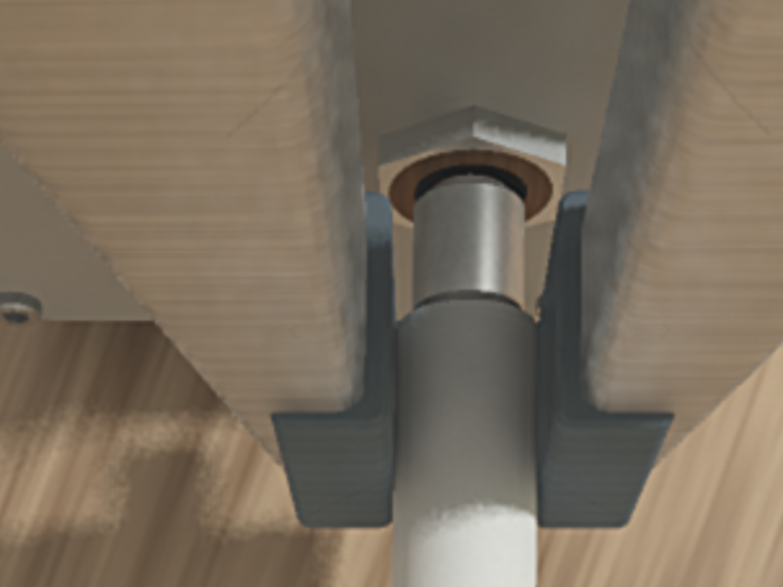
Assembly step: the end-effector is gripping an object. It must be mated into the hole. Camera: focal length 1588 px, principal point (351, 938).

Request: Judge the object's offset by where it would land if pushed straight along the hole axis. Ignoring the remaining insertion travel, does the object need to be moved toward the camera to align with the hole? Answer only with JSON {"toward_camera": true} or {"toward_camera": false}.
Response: {"toward_camera": false}

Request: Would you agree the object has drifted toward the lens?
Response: Yes
